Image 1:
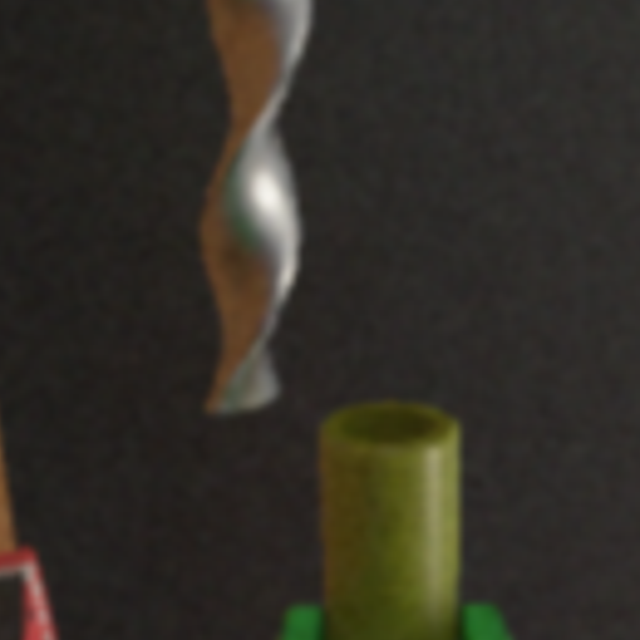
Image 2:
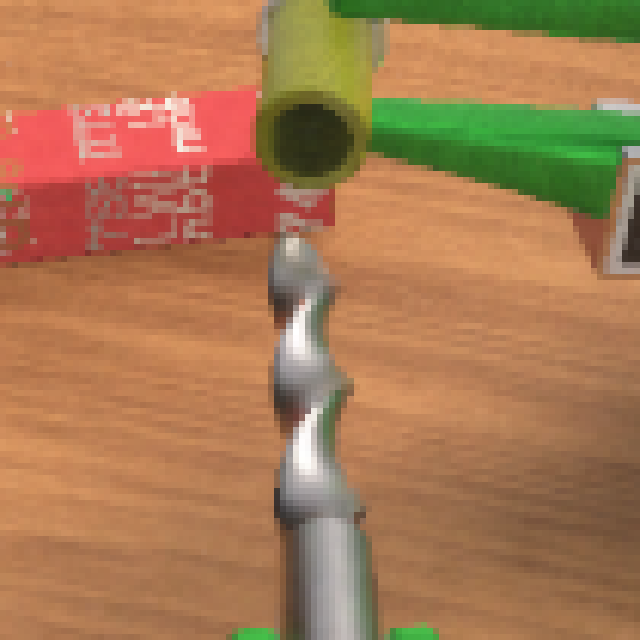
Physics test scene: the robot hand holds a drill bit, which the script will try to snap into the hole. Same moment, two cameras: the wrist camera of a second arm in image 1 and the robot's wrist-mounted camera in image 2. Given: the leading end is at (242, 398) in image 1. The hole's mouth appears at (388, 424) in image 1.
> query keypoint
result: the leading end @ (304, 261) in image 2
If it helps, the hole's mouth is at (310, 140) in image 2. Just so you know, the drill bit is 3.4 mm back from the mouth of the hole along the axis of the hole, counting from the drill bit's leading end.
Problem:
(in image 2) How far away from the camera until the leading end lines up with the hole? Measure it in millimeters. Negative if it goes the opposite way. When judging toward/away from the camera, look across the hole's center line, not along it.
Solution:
-13.1
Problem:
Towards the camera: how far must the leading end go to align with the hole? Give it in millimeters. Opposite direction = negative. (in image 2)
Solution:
13.1
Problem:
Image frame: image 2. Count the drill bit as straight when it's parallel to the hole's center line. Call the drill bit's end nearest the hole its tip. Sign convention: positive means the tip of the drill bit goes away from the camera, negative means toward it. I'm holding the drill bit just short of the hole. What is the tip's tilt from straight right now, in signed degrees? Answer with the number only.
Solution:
5
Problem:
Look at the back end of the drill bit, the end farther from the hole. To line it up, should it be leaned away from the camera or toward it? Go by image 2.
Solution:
Away
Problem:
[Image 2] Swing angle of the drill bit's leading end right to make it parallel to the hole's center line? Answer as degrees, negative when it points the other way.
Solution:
4
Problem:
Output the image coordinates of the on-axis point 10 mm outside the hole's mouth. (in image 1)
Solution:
(386, 320)
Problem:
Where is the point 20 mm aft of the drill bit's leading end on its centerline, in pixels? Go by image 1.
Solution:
(251, 185)
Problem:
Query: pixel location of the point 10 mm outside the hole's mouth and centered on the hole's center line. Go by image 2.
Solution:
(305, 186)
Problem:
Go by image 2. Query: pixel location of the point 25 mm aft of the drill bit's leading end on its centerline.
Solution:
(312, 377)
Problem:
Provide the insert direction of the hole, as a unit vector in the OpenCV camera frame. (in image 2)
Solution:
[0.07, -0.66, 0.74]
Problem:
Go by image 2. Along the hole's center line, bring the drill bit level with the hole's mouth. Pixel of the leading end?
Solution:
(306, 245)
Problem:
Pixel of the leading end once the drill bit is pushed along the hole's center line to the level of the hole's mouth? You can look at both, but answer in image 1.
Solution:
(244, 433)
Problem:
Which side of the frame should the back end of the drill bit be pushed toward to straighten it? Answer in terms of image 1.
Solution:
Left
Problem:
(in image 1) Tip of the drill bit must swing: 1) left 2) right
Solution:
2
